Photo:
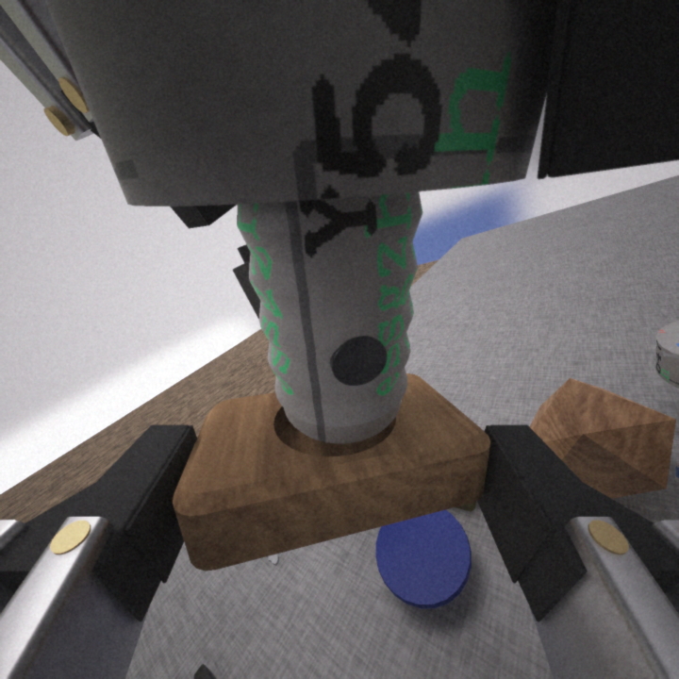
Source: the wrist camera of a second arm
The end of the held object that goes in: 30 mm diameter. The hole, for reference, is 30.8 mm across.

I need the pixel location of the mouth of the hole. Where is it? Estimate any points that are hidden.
(334, 414)

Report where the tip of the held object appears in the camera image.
(342, 397)

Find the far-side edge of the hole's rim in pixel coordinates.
(334, 386)

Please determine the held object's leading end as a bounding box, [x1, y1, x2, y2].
[287, 365, 398, 443]

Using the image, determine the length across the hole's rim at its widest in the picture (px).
122

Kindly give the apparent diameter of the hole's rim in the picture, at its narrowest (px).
70

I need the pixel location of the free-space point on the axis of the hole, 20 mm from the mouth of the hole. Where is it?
(330, 339)

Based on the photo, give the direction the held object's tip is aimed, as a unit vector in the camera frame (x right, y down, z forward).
[0.06, 0.86, 0.51]

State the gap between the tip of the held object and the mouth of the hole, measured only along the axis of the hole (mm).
3

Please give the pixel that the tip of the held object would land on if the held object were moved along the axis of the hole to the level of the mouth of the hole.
(342, 408)

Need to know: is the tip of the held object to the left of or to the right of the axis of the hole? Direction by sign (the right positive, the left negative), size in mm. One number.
2

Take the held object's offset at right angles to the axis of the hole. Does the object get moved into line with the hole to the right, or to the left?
left

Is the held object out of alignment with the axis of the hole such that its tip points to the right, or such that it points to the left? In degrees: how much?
1° right

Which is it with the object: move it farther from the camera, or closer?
Move it closer to the camera, 2 mm.

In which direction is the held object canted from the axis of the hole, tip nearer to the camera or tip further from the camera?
further
